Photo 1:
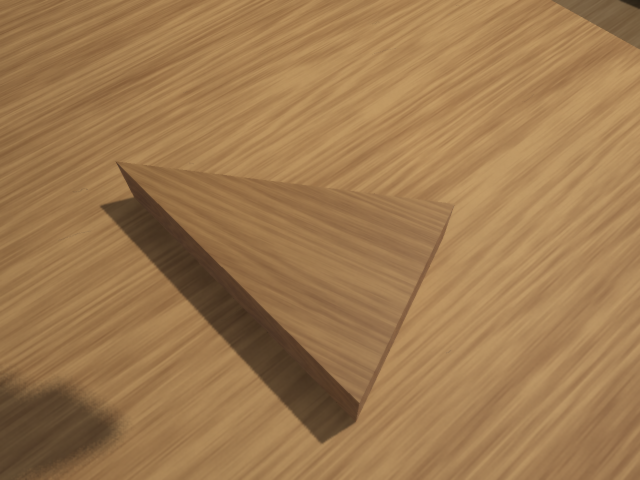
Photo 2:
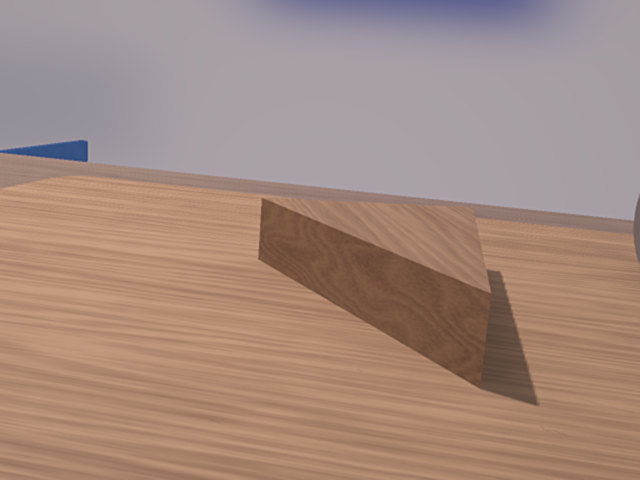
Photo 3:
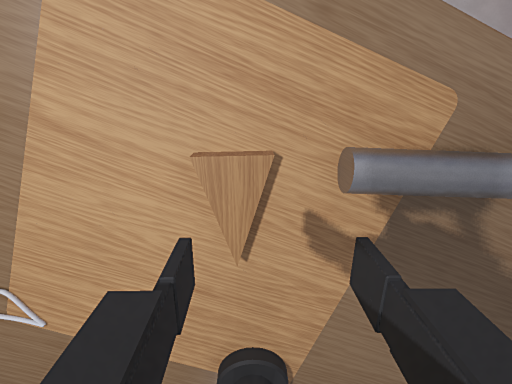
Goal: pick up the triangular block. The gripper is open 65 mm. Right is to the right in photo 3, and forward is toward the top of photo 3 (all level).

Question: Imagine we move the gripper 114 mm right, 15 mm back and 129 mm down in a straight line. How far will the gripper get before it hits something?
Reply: About 158 mm
